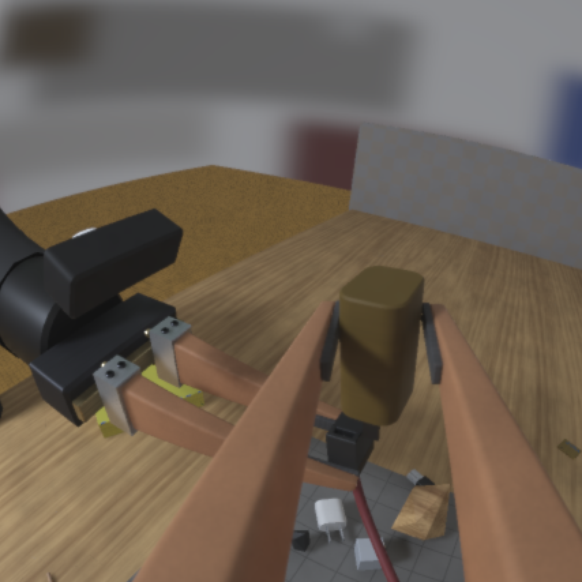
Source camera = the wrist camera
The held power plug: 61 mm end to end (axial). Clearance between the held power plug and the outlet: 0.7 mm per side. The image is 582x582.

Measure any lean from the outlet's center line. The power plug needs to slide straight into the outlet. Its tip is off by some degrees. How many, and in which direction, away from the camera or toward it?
2 degrees, away from the camera.

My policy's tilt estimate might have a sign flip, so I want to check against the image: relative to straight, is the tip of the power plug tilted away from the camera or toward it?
The tip is tilted away from the camera.

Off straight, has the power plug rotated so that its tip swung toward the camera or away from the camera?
Away from the camera

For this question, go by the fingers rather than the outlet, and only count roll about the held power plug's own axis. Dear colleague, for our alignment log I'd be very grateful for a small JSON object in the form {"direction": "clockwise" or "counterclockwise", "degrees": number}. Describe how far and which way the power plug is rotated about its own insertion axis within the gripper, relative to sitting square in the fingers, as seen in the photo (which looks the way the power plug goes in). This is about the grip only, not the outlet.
{"direction": "clockwise", "degrees": 20}

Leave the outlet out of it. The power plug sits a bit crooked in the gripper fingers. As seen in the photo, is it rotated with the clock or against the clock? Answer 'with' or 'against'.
with

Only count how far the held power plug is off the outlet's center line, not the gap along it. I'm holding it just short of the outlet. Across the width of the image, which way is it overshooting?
To the right.

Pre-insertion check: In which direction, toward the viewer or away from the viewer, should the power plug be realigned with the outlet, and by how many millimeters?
Away from the viewer, 4.2 mm

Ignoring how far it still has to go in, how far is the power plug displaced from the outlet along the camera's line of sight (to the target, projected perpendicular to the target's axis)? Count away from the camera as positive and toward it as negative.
-4.2 mm
